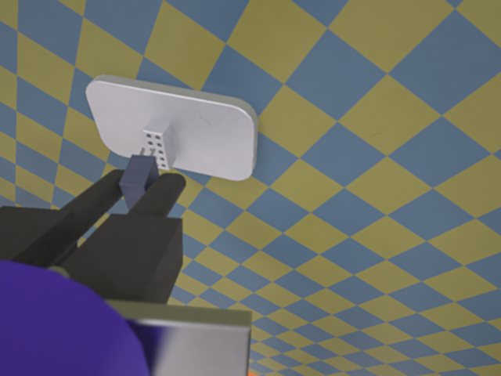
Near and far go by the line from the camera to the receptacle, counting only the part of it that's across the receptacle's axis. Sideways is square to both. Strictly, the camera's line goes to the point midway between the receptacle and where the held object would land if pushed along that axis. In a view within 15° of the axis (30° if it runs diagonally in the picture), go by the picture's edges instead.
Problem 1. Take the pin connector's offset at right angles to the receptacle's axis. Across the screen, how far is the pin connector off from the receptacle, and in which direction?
2 mm to the right
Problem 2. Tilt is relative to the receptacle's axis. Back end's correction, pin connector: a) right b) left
b
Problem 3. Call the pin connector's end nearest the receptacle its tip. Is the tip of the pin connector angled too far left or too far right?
Too far left
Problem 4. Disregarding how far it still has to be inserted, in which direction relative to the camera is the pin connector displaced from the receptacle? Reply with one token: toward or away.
toward
